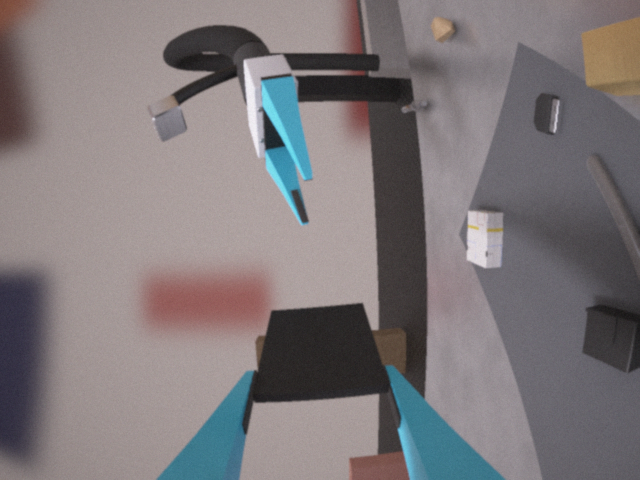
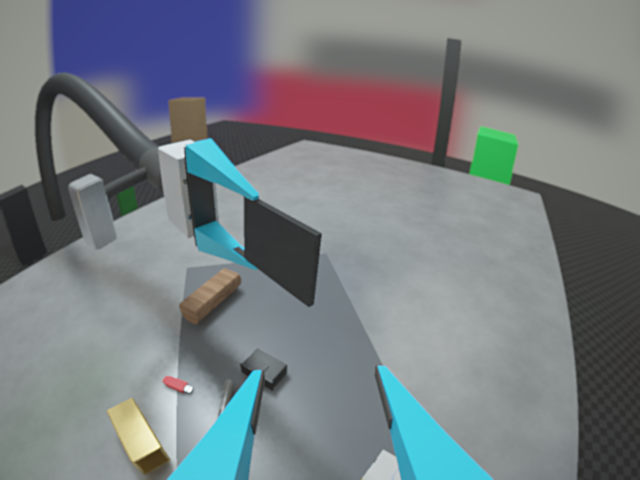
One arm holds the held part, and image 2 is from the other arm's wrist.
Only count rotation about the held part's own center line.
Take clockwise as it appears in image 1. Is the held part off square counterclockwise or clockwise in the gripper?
Counterclockwise

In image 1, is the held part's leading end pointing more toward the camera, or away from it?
Away
